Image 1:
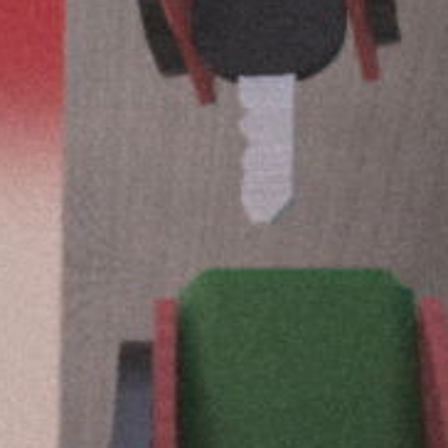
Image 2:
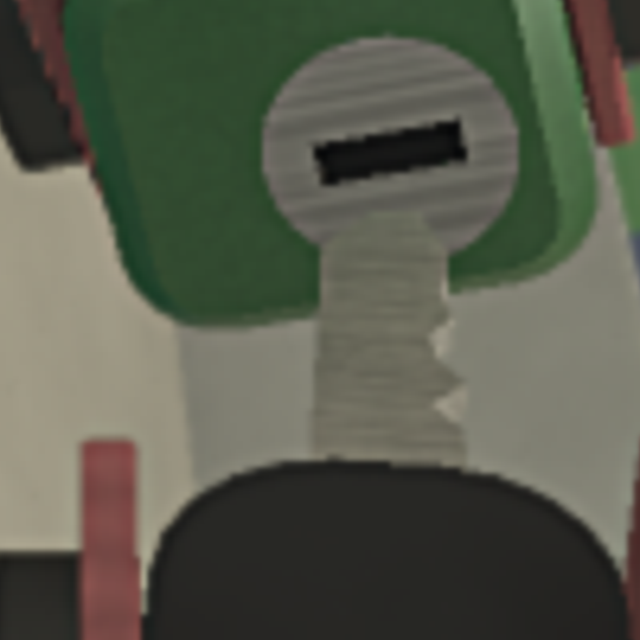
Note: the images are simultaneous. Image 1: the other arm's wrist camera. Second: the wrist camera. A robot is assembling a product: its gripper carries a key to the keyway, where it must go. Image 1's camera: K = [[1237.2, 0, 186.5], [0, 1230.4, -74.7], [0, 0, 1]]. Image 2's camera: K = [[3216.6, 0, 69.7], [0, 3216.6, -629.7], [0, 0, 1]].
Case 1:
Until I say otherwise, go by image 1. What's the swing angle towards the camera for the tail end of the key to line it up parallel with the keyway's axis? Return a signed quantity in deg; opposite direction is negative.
5

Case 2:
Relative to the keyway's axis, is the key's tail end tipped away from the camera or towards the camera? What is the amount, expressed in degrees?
away, 5°

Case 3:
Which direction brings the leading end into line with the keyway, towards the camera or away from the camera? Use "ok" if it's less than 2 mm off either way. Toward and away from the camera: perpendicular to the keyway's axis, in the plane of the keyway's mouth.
ok

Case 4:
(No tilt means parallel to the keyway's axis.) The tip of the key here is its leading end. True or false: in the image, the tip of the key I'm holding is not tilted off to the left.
False

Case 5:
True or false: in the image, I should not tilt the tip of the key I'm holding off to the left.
True

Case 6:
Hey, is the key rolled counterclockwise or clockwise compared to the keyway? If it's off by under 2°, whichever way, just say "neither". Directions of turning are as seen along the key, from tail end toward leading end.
clockwise

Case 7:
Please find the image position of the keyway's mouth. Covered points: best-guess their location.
(265, 288)

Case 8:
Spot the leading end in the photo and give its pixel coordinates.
(262, 224)

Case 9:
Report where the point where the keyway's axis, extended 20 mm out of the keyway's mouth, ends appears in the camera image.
(260, 118)

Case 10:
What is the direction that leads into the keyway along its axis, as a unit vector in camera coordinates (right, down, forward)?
[0.00, 0.89, -0.46]

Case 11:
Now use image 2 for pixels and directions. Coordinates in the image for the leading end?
(396, 227)

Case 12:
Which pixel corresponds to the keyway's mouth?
(390, 152)

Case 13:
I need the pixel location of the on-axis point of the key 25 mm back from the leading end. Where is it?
(386, 598)

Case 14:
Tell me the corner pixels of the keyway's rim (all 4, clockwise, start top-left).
(311, 144), (459, 118), (468, 160), (321, 186)

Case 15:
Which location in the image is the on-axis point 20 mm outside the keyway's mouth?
(401, 379)

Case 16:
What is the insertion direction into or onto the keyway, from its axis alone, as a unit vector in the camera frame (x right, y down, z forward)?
[0.07, -0.27, 0.96]

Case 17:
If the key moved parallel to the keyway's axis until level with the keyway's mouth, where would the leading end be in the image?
(392, 151)

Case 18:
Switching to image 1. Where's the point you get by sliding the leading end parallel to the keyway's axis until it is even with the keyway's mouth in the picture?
(264, 288)

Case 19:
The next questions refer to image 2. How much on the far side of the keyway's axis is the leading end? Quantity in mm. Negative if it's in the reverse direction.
0

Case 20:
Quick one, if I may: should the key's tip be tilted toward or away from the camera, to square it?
Away

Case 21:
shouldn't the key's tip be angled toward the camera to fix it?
no
